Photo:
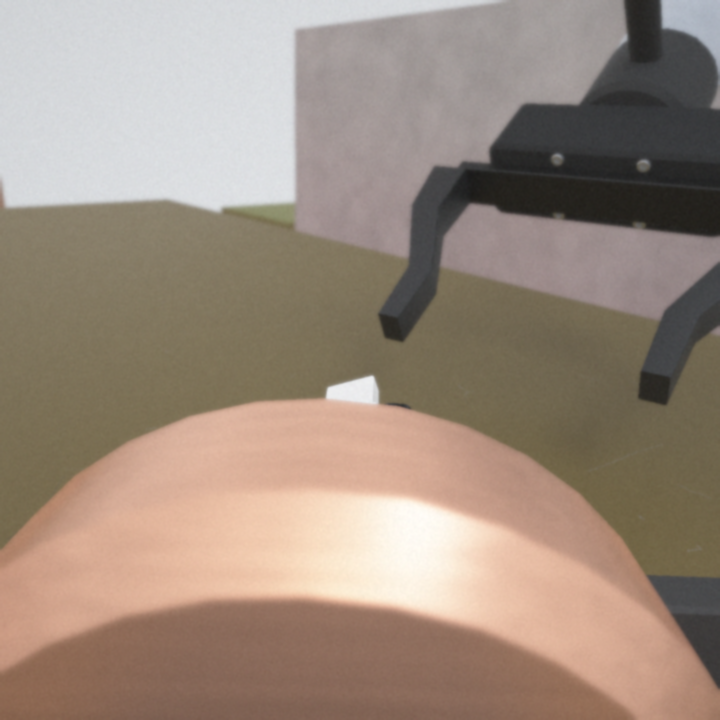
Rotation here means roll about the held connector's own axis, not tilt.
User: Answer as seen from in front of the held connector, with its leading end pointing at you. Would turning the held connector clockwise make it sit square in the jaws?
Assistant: No

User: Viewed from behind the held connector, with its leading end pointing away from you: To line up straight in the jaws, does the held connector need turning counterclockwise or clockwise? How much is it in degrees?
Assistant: Clockwise, 19 deg

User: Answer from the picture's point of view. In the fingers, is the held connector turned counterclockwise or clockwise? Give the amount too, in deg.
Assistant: Counterclockwise, 19 deg

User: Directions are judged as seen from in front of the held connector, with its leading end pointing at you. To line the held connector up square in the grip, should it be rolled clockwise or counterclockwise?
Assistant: Counterclockwise
